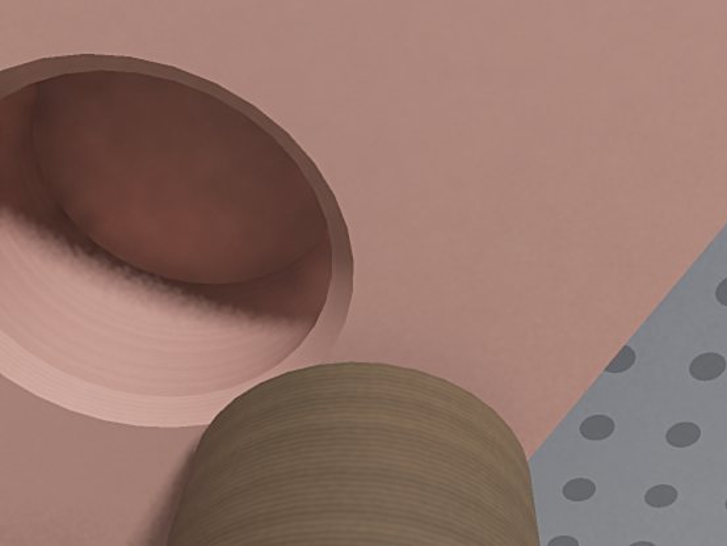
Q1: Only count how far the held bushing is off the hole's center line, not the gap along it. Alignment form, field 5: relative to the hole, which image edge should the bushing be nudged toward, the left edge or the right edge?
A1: Left edge

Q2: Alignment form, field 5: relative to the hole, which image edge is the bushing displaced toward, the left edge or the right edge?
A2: Right edge

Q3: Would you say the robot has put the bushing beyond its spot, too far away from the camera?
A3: Yes

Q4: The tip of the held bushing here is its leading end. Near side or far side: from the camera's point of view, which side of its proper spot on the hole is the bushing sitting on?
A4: Far side

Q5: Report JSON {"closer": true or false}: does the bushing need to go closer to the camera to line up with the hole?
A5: {"closer": true}
